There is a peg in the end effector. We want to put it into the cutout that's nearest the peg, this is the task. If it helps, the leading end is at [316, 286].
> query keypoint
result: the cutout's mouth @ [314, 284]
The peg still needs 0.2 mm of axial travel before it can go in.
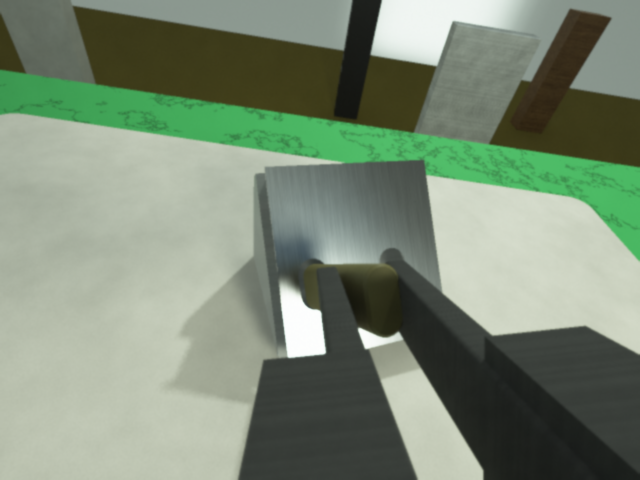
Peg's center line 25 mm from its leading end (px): [332, 290]
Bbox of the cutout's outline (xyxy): [298, 258, 330, 310]
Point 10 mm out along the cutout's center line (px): [320, 285]
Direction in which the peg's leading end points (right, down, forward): [-0.31, 0.06, 0.95]
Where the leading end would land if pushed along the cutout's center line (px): [316, 286]
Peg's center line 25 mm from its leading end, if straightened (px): [332, 290]
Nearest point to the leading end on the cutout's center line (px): [314, 284]
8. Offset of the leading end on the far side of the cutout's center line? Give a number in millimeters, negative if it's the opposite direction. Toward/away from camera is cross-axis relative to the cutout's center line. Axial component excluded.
+1.0
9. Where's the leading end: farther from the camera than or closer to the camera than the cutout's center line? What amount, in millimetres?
1.0 mm farther
